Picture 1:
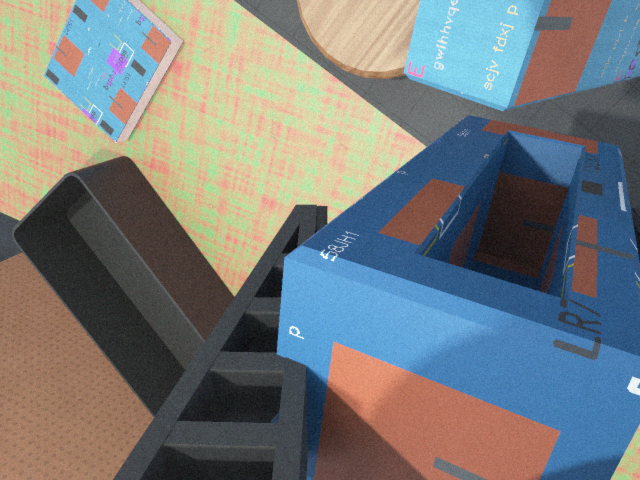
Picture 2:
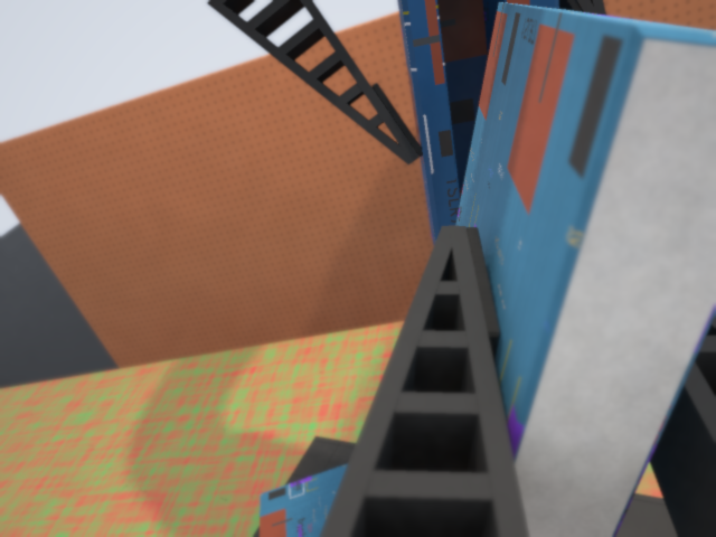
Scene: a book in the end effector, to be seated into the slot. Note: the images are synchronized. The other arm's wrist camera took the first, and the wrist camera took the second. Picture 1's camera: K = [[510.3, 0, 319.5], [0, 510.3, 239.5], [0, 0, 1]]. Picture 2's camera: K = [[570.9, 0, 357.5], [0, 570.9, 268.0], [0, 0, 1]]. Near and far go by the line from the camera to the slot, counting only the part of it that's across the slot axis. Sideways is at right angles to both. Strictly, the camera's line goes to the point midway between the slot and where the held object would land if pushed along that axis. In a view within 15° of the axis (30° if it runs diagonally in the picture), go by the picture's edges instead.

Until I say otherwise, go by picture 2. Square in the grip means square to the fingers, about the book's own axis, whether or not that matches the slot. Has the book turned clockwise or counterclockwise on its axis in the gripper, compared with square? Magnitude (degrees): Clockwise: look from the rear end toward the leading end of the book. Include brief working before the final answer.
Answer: Across its leading end, its midline runs from (469, 165) to (524, 172)
Square in the fingers, that would run from (469, 167) to (524, 169)
So it's rolled about 6° clockwise
Final answer: 6 degrees clockwise

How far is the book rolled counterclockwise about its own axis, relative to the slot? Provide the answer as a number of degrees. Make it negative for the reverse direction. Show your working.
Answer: Across its leading end, its midline runs from (469, 165) to (524, 172)
Matched to the slot, that would run from (469, 172) to (524, 164)
So it's rolled about 17° clockwise
Final answer: -17

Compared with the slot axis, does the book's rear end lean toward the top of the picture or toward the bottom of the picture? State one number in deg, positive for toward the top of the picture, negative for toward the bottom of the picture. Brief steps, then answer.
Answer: Leading end at (496, 168)
50 mm back along its center line: (523, 235)
If it were straight, that would be at (542, 242)
The difference has a component of 5.7 px toward the top of the picture
At about 4.42 px/mm, that's 5.7 / 4.42 = 1.3 mm
Its rear end leans asin(1.3 / 50) = 1° that way, so its leading end points toward the bottom of the picture
Final answer: +1

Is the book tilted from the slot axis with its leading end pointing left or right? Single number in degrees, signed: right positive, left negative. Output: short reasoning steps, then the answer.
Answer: Leading end at (496, 168)
50 mm back along its center line: (523, 235)
If it were straight, that would be at (542, 242)
The difference has a component of 19.7 px left
At about 4.83 px/mm, that's 19.7 / 4.83 = 4.1 mm
Its rear end leans asin(4.1 / 50) = 5° that way, so its leading end points right
Final answer: +5

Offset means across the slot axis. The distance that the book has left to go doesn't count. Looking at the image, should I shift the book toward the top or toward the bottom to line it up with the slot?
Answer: Shift it toward the top of the image.

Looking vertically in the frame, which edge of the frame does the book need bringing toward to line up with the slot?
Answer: The top edge

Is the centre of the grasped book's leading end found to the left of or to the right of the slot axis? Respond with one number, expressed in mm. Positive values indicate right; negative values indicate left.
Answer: +2.2

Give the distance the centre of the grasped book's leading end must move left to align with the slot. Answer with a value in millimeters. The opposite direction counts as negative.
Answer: +2.2

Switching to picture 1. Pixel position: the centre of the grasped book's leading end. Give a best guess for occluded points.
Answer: (560, 75)

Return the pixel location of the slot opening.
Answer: (527, 182)

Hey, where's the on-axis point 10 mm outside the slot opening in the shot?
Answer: (542, 132)

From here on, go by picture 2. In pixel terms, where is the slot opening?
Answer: (481, 115)

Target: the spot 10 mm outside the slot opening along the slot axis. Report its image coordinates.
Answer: (487, 123)

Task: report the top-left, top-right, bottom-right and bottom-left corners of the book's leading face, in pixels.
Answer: (501, 3), (562, 11), (493, 300), (444, 293)

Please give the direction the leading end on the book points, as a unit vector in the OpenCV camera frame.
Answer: [0.11, -0.44, 0.89]

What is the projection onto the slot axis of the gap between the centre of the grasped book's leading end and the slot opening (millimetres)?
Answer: 19.5

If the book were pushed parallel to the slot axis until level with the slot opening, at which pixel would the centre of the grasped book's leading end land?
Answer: (485, 149)

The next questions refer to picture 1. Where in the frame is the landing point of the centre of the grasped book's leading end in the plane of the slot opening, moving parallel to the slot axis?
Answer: (532, 168)
